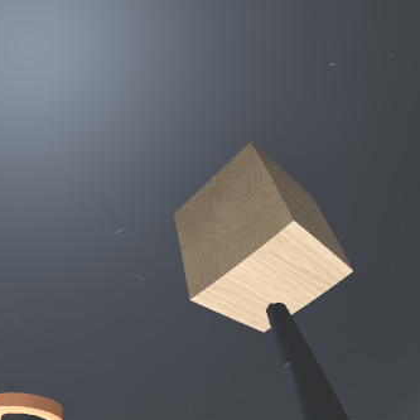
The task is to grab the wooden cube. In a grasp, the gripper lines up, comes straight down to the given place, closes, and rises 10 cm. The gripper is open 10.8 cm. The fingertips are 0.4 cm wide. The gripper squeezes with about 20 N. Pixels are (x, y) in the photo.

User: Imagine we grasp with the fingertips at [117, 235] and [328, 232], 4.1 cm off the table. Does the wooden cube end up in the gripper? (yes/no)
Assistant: no
